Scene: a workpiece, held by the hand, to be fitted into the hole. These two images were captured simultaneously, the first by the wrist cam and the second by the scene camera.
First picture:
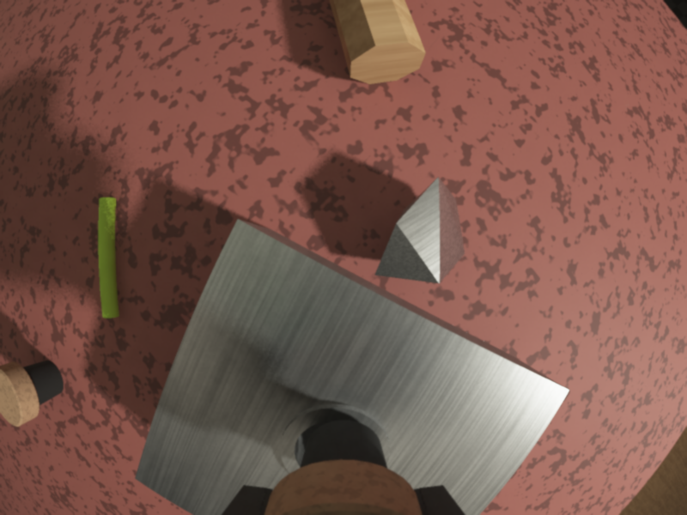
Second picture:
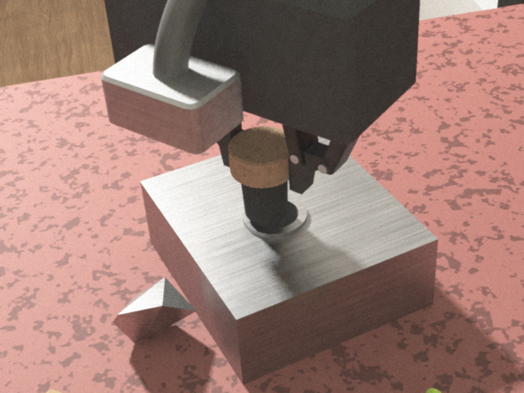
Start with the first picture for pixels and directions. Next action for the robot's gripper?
Move the workpiece 3 mm left and 3 mm farther from the camera. Then guide it straight in.

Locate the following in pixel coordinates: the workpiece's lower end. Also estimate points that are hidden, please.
[343, 451]

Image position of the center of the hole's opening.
[334, 454]

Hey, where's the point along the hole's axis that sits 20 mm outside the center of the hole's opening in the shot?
[332, 497]

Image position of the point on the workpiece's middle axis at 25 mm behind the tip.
[343, 510]

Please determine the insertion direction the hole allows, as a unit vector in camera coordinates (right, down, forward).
[0.00, 0.00, 1.00]

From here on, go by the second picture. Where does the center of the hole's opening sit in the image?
[274, 213]

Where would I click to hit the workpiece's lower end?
[266, 210]

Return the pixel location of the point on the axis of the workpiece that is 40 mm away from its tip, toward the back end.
[262, 144]

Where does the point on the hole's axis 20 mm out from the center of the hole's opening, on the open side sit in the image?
[272, 181]

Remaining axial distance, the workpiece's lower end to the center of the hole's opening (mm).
3 mm

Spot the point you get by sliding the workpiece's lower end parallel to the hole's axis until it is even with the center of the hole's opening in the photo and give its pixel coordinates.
[266, 215]

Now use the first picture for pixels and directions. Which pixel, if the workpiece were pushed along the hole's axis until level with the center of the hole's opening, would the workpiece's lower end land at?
[343, 445]
